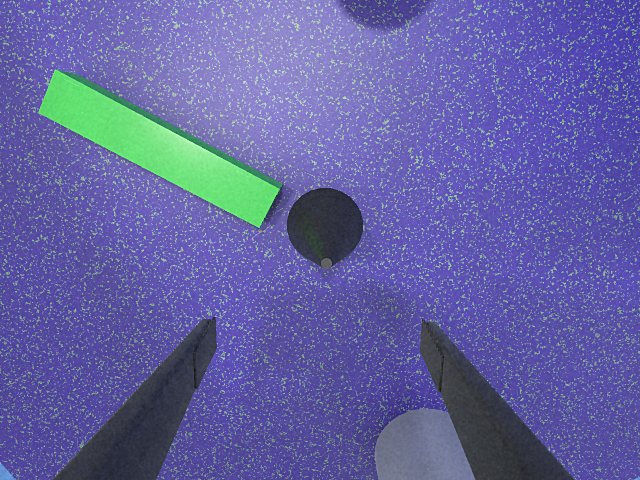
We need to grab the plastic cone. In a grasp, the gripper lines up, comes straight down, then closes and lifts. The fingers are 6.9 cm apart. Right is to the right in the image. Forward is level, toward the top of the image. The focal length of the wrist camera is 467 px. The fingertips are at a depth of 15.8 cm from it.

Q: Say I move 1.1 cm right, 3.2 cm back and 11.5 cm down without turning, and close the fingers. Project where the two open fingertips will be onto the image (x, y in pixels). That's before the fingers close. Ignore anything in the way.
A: (279, 300) and (395, 302)

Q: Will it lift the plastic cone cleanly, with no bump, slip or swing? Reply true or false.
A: false
